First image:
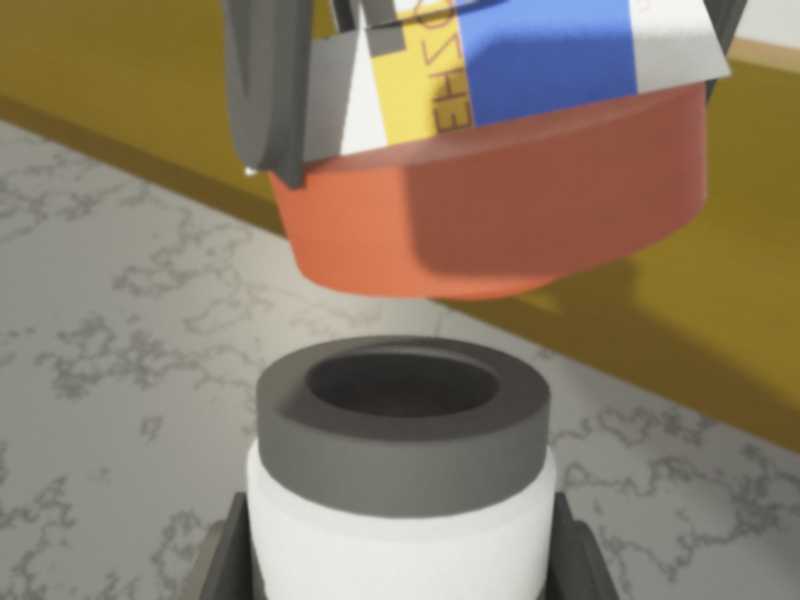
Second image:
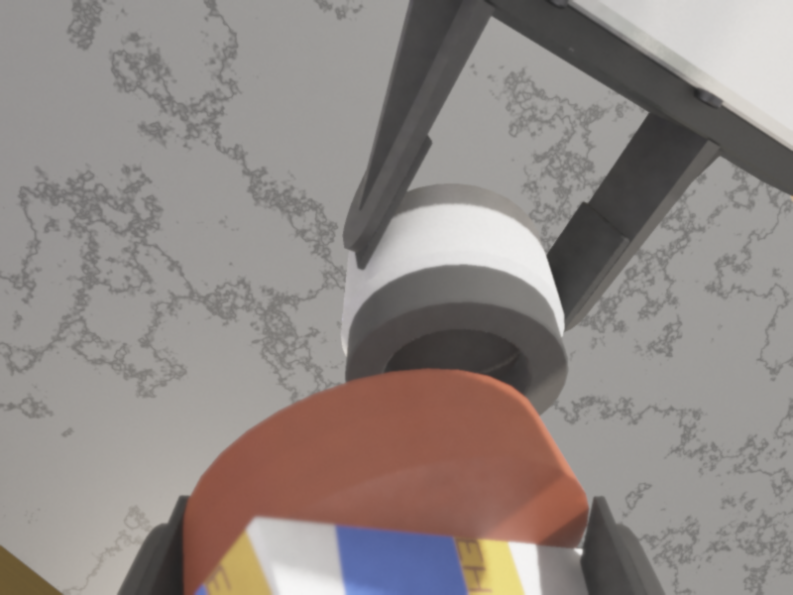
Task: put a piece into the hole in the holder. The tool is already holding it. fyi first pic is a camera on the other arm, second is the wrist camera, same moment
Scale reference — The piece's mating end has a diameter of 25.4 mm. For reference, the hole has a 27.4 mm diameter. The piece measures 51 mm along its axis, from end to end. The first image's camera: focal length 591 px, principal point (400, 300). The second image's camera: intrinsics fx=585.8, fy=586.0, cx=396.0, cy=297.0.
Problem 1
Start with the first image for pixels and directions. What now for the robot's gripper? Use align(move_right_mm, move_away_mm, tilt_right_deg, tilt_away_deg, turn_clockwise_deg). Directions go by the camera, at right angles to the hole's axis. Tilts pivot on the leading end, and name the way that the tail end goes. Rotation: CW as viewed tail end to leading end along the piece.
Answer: align(-12.9, -10.8, 12, 11, 0)
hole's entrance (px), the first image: (403, 376)
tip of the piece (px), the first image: (495, 265)
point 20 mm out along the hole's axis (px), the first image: (406, 237)
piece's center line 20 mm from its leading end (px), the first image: (474, 134)
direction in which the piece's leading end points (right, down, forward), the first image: [0.21, 0.90, 0.39]
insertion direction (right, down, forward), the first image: [-0.02, 0.97, 0.23]
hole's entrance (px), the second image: (455, 382)
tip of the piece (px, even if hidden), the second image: (363, 456)
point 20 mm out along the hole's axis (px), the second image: (465, 478)
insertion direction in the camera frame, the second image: [0.00, -0.67, 0.74]
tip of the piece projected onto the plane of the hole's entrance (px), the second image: (366, 388)
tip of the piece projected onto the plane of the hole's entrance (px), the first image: (489, 356)
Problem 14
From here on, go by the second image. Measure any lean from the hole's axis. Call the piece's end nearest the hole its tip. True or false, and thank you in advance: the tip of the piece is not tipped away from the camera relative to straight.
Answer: False
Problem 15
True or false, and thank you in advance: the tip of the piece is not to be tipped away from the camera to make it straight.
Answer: True
